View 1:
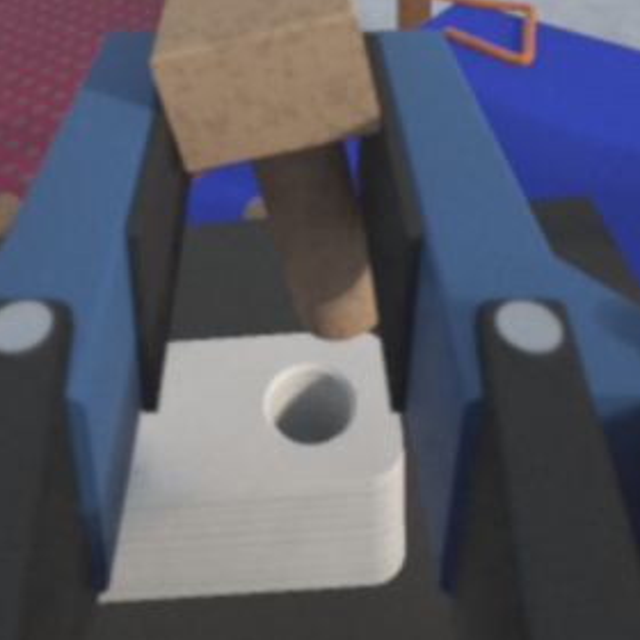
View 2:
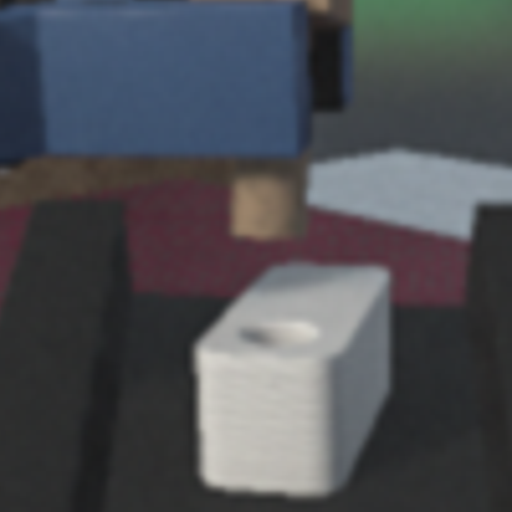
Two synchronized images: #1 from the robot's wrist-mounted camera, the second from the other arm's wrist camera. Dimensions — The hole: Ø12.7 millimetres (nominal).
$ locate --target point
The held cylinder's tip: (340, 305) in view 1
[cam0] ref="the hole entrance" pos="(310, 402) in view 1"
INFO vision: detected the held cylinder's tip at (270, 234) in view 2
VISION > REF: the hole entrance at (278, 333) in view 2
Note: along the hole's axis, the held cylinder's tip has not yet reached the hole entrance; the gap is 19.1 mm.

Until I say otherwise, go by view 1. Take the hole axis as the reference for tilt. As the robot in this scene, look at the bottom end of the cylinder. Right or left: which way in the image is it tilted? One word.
right
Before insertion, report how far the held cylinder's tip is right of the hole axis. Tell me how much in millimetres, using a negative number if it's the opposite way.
5.5
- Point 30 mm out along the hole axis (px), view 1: (297, 251)
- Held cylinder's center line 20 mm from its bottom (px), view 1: (310, 197)
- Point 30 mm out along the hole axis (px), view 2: (274, 165)
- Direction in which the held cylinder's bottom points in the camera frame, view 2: [-0.02, 1.00, 0.05]
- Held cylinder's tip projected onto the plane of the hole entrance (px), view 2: (273, 342)
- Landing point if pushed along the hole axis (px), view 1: (345, 397)
